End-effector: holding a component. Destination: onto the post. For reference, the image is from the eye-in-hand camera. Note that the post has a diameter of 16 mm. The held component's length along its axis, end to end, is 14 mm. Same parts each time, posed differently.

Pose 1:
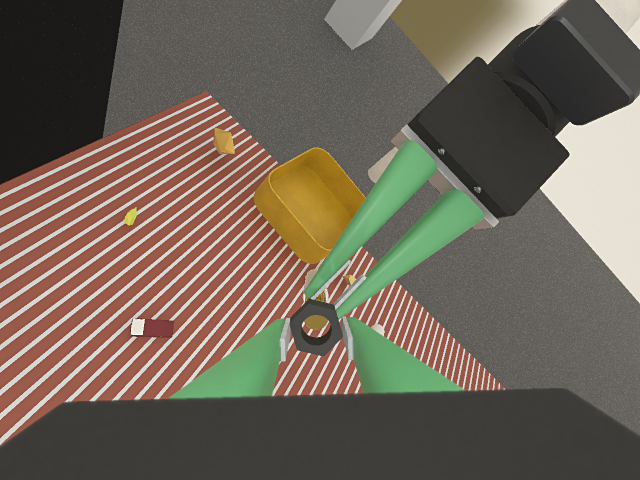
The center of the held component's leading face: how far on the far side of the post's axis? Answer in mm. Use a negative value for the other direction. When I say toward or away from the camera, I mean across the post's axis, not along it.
0.0
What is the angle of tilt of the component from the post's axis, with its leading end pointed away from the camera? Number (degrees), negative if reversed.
0.0
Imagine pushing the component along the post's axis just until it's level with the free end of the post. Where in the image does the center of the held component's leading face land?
[316, 317]

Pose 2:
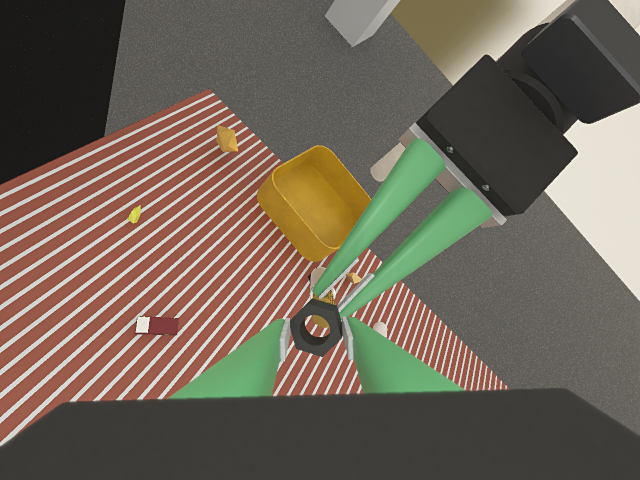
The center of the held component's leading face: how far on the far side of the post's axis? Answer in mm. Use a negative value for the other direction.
0.6
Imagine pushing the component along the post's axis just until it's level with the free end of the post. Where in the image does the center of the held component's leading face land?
[318, 316]

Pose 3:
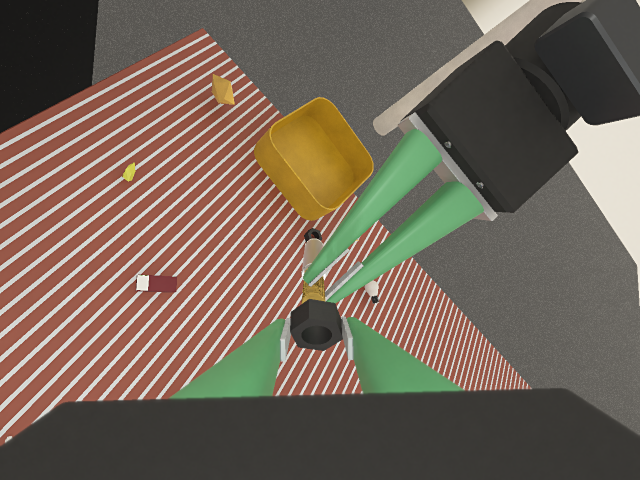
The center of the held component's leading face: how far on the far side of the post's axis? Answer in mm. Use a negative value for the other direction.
-4.6
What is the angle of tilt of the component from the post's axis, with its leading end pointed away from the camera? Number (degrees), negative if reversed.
-25.2
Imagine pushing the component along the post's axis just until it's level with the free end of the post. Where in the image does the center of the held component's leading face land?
[316, 298]

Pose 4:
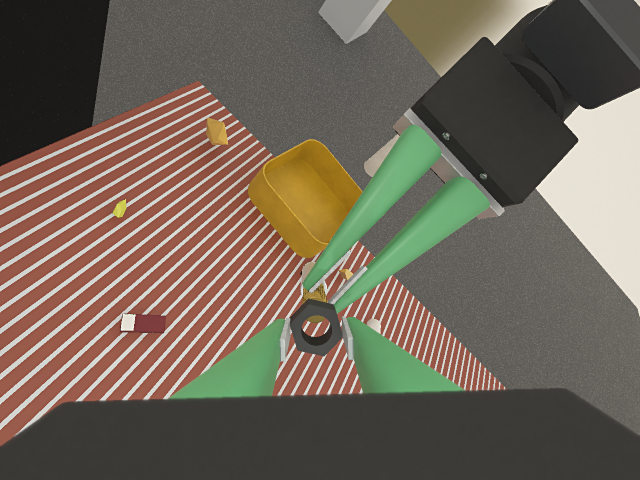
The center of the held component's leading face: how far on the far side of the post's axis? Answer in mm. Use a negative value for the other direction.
6.7
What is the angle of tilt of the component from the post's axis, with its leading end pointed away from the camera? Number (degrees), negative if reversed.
-1.0
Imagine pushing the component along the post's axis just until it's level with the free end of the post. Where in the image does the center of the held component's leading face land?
[315, 321]

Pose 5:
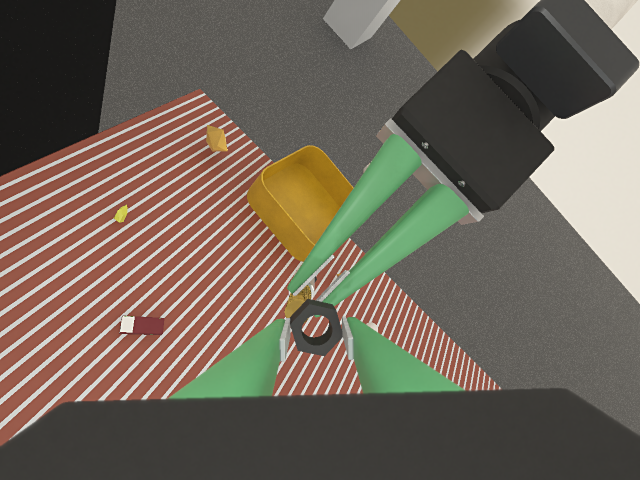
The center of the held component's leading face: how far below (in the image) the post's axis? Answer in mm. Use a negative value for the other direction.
3.5
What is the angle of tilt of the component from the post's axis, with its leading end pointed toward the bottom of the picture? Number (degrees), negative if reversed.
-0.4
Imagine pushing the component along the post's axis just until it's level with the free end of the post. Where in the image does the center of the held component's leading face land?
[314, 318]

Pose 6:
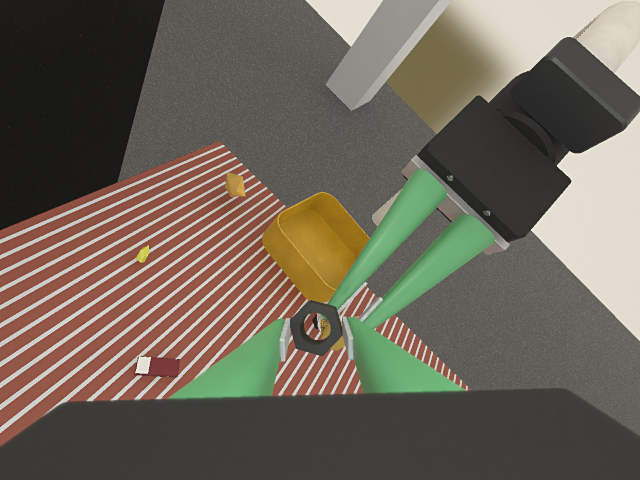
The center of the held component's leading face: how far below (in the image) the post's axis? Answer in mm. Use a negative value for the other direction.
-8.7
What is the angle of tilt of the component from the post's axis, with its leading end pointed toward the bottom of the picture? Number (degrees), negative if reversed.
0.2
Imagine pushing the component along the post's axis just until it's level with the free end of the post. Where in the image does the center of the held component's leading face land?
[318, 322]

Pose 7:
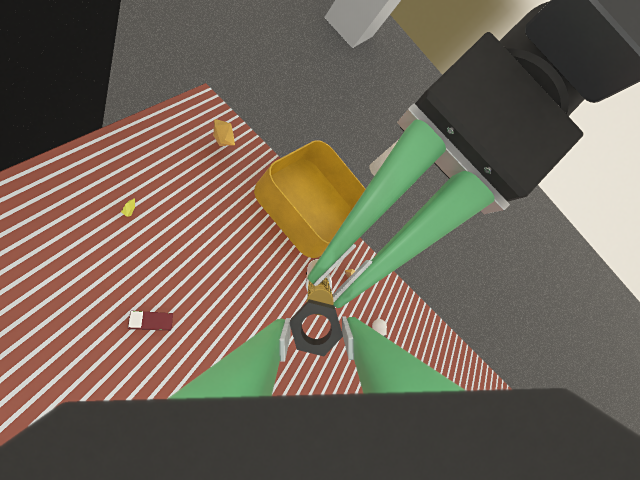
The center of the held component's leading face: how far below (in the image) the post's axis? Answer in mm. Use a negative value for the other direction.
11.7
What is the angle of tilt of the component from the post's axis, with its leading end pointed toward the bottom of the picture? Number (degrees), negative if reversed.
4.6
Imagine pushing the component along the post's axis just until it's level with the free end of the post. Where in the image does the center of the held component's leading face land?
[316, 322]

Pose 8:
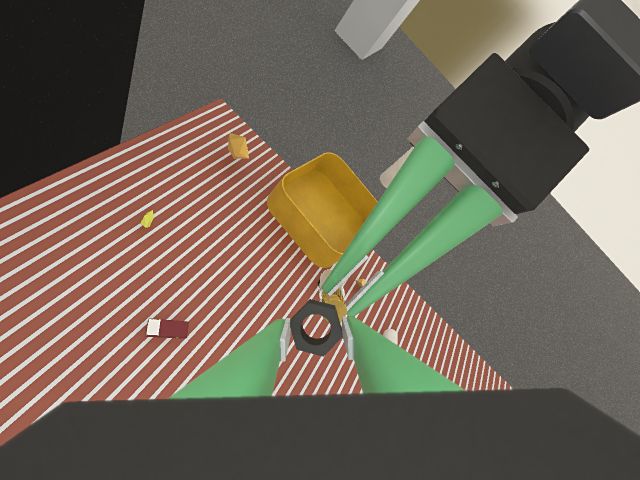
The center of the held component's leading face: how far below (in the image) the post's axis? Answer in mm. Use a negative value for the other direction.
4.3
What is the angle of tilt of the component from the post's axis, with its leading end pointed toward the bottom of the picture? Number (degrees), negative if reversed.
1.8
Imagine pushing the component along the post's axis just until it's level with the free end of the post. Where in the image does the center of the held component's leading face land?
[317, 318]
